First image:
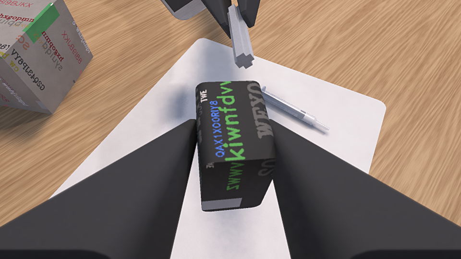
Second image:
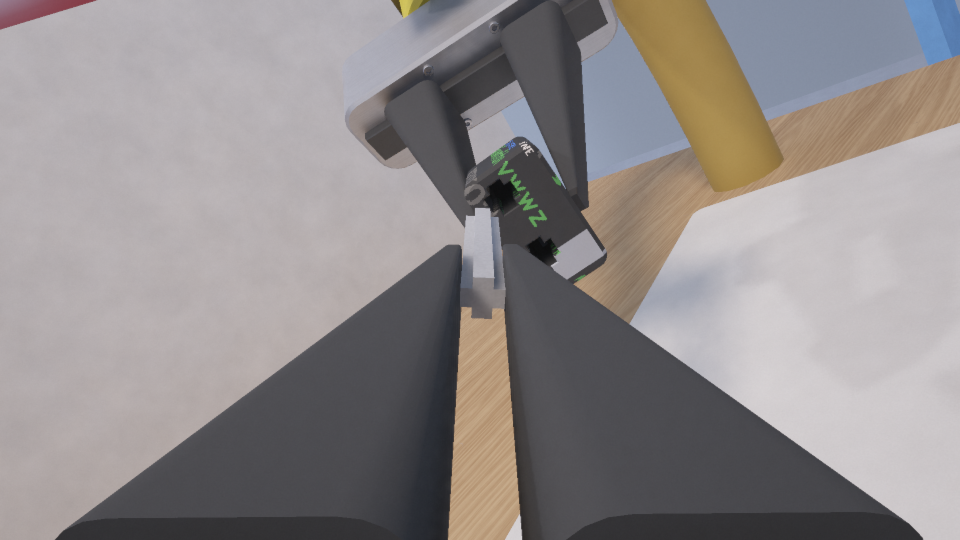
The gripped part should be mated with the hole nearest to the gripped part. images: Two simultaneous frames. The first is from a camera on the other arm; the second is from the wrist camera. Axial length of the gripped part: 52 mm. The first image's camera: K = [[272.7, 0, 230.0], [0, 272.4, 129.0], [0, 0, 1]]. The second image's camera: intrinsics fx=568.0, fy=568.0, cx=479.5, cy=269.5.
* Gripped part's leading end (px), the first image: (244, 61)
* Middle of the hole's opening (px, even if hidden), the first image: (235, 94)
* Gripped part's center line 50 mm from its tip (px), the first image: (235, 13)
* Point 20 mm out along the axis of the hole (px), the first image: (230, 65)
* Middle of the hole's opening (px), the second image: (502, 197)
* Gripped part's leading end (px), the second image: (481, 223)
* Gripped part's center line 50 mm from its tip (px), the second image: (482, 294)
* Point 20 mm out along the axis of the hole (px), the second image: (504, 208)
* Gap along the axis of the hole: 22.2 mm
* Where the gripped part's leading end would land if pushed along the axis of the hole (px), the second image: (481, 209)
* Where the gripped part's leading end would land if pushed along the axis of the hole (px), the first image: (252, 92)

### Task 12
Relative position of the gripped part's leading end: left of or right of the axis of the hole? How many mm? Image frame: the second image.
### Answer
Left, 6.7 mm

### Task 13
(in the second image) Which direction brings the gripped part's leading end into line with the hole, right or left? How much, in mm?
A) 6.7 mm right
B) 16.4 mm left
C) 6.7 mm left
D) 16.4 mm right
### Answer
A

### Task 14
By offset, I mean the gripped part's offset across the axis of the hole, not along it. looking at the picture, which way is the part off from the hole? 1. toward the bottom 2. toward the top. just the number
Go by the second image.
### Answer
1

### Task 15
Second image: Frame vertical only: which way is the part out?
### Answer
Toward the bottom

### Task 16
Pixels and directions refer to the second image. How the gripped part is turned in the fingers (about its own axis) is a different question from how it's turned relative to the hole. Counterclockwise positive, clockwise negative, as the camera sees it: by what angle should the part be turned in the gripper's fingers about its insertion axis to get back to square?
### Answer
3°

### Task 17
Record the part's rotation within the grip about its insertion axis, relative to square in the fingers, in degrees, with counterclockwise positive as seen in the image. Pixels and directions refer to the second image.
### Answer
-3°

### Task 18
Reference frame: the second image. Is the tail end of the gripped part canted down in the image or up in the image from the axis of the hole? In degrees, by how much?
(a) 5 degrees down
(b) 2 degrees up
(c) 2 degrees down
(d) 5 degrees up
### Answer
a

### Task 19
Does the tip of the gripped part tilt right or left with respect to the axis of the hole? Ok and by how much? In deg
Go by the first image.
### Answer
Left, 2 degrees

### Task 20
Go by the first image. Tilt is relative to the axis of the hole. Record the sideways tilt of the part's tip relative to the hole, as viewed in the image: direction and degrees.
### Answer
Left, 2°
